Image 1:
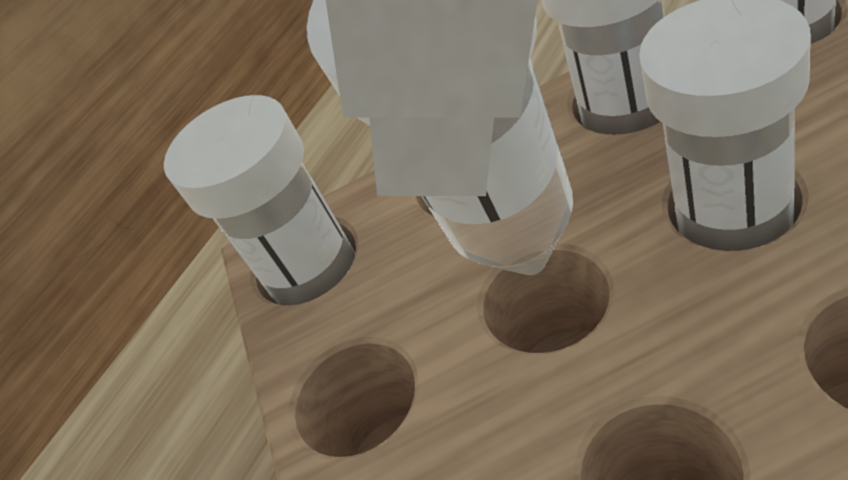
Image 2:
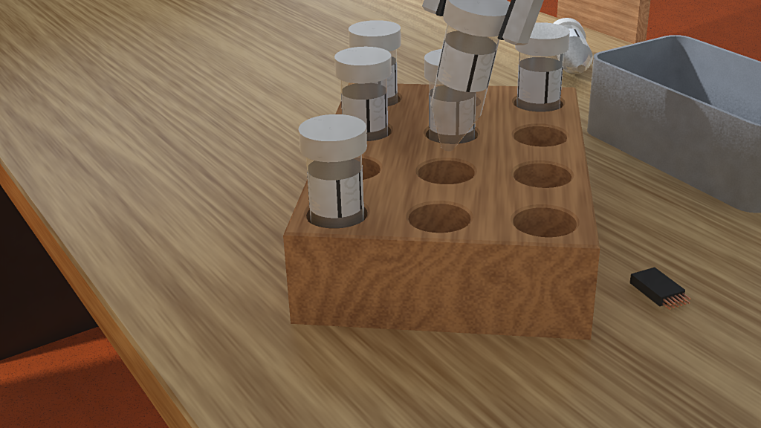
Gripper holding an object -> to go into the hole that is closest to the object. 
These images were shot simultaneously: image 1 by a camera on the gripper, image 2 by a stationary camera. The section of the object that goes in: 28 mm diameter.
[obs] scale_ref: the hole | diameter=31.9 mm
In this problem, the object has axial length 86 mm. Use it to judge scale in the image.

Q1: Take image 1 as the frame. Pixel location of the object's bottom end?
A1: [531, 261]

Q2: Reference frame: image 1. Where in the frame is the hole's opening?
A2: [543, 296]

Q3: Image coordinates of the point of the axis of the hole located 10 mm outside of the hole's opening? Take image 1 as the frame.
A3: [535, 271]

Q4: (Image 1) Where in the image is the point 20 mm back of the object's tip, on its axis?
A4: [512, 219]

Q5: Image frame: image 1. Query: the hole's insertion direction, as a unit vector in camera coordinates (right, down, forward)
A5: [0.31, 0.64, 0.70]

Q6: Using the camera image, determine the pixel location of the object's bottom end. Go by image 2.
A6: [447, 147]

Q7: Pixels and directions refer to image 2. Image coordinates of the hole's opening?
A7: [446, 170]

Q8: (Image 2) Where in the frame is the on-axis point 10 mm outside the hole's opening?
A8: [446, 154]

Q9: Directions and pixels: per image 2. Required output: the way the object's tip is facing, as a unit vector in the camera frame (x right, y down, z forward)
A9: [-0.15, 0.81, 0.56]

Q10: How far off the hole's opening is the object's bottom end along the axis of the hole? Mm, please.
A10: 14.1 mm

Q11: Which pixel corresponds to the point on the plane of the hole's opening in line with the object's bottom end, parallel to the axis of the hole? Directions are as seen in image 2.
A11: [447, 170]

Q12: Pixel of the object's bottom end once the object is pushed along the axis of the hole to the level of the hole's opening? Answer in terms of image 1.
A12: [544, 297]

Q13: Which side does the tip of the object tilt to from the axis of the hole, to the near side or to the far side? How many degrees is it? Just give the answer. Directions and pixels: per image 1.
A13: 12° to the far side

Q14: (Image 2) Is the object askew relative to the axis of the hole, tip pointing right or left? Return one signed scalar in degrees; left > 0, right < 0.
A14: 11

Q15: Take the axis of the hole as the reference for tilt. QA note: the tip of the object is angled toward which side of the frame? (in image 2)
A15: Left
